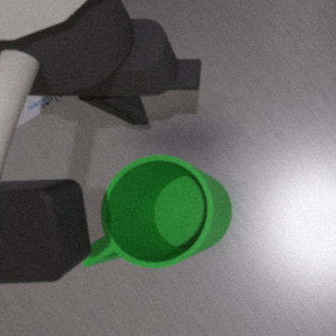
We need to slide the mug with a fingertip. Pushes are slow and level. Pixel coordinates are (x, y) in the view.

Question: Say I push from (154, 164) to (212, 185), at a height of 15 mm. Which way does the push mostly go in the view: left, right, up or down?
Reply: right

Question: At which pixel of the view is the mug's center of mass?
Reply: (172, 215)

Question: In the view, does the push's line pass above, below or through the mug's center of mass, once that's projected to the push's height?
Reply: Above it

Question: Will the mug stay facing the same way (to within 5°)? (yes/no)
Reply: no
